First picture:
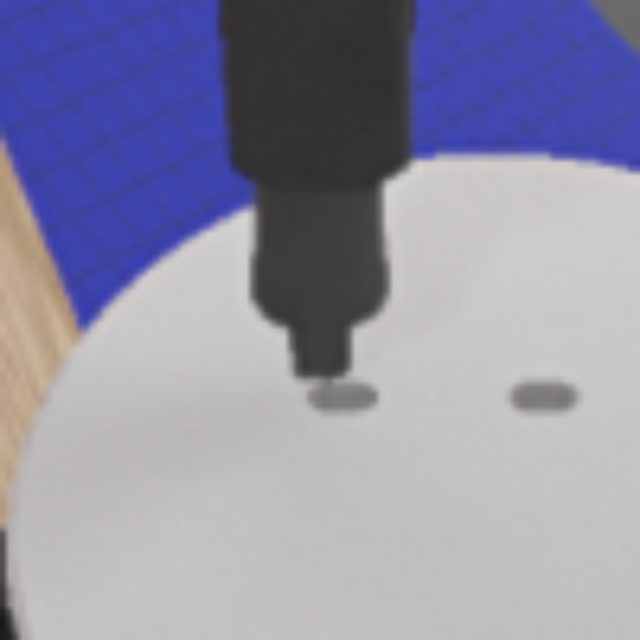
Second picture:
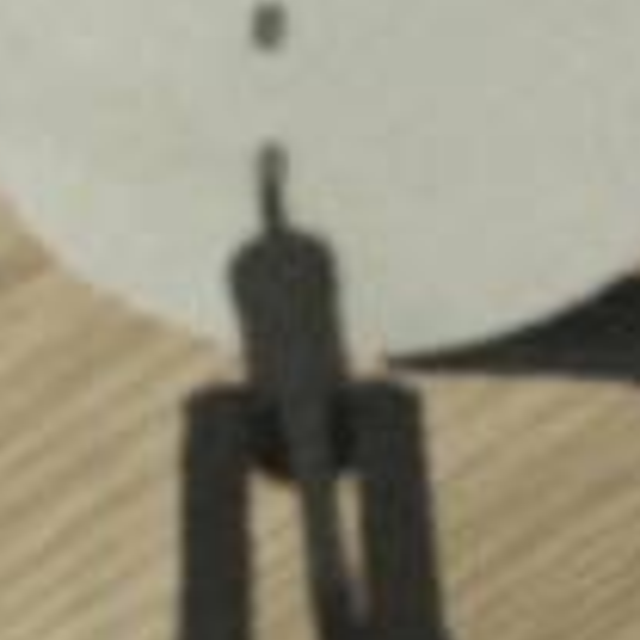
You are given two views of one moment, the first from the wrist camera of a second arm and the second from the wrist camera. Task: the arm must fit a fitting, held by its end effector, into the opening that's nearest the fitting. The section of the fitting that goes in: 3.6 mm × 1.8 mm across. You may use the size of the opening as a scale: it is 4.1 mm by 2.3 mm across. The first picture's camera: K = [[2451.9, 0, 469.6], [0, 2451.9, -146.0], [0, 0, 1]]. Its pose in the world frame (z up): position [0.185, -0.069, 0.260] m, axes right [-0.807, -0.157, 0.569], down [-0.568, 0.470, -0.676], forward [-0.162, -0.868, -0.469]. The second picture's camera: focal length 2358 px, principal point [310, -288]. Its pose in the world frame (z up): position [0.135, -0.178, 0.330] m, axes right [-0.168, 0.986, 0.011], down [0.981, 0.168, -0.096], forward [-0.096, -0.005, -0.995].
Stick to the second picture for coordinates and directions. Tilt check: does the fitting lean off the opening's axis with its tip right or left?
left

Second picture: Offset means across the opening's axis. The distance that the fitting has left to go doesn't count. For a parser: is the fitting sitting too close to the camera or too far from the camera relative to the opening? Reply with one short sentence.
It is too far from the camera.

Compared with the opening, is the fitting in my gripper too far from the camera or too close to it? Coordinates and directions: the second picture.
It's too far from the camera.

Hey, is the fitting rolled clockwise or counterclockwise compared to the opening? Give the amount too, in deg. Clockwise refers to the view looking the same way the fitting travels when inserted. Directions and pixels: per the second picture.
6.3° counterclockwise

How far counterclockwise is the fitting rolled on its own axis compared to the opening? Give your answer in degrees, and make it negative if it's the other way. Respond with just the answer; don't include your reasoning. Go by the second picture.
+6.3

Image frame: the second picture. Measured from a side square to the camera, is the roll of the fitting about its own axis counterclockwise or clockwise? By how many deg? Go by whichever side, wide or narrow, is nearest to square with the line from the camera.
Unclear from this view: somewhere between 4.0° clockwise and 31.0° counterclockwise. I'd look again from closer, or from another side.

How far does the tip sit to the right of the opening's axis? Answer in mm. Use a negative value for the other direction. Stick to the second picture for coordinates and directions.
-0.2

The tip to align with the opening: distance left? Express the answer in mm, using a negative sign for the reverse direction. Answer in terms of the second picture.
-0.2
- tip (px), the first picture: [321, 367]
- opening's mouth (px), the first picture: [341, 396]
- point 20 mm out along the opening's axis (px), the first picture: [330, 137]
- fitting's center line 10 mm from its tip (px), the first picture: [319, 252]
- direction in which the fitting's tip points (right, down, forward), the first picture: [-0.03, 0.76, 0.64]
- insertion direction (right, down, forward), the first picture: [0.00, 0.82, 0.58]
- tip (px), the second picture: [270, 200]
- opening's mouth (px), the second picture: [272, 166]
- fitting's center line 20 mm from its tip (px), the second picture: [304, 416]
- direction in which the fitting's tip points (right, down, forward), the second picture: [-0.12, -0.46, 0.88]
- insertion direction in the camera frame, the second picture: [-0.03, -0.49, 0.87]
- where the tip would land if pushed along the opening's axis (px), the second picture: [270, 179]
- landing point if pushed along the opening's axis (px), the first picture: [322, 394]

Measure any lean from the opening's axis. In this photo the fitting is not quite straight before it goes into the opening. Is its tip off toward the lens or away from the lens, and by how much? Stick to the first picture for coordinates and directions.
Away from the lens, 4.9°

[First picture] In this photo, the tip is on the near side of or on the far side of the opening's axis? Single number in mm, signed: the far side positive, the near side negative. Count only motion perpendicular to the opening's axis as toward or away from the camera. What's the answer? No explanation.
+0.3

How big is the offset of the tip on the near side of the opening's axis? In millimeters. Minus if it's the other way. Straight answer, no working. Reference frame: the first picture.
-0.3
